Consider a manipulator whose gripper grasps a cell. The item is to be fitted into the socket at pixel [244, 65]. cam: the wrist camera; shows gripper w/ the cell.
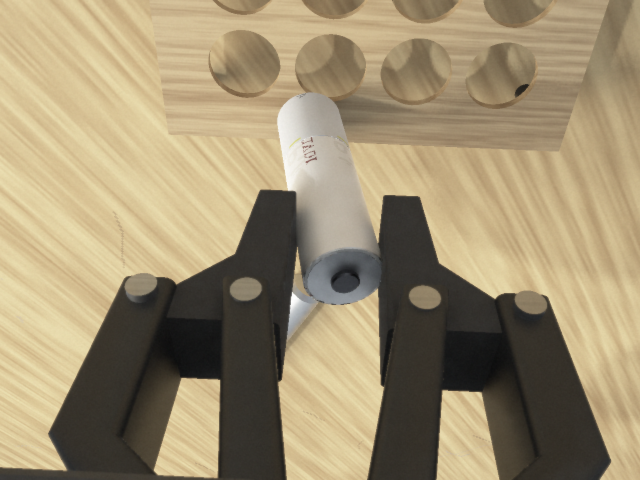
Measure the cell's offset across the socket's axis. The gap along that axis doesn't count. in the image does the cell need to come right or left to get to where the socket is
left
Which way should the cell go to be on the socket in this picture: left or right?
left
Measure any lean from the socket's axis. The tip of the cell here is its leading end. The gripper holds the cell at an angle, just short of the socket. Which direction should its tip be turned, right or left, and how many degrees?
Right, 9 degrees
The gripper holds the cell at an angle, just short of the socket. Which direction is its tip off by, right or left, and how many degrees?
Left, 9 degrees
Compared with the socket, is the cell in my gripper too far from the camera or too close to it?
It's too far from the camera.
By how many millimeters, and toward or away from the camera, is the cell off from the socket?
9 mm away from the camera.
